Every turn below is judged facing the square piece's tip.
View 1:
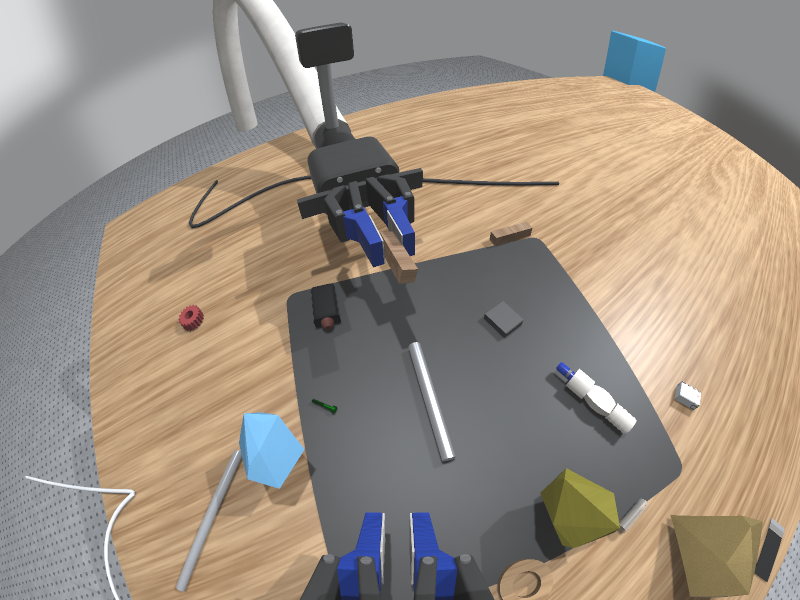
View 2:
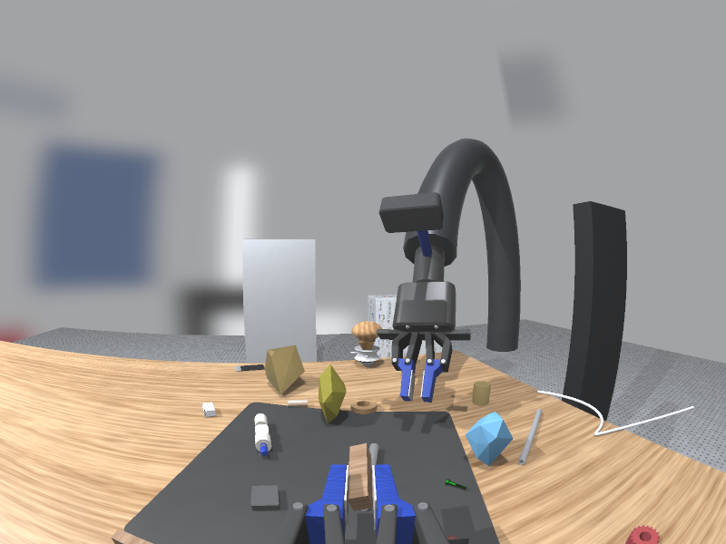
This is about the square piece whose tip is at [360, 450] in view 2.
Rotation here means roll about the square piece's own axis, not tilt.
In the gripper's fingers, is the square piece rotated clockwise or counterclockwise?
clockwise
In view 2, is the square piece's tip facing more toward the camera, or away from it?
away
